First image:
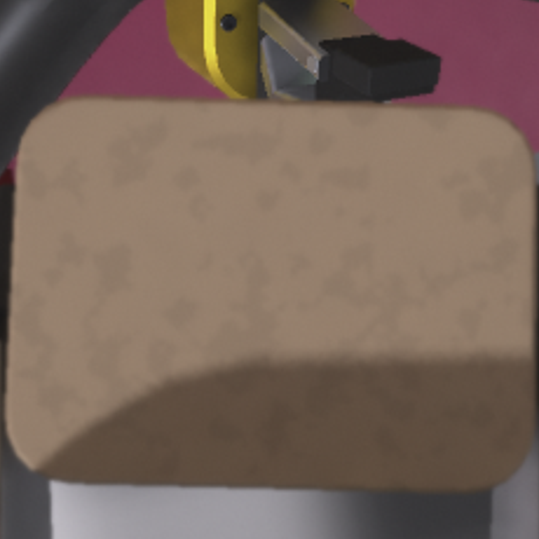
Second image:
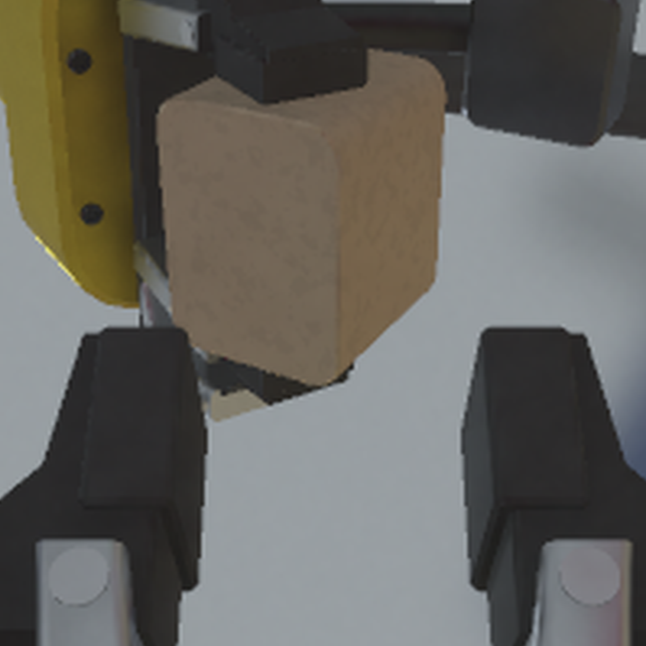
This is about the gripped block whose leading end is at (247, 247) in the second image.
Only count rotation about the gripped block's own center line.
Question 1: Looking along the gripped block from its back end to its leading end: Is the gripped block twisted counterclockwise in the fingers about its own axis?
No
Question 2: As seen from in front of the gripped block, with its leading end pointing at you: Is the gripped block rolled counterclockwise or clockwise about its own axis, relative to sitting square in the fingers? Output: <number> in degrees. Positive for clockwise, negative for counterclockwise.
-2
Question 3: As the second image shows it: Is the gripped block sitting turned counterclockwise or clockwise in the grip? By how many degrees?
2° counterclockwise
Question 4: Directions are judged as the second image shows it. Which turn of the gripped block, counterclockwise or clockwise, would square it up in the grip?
Clockwise
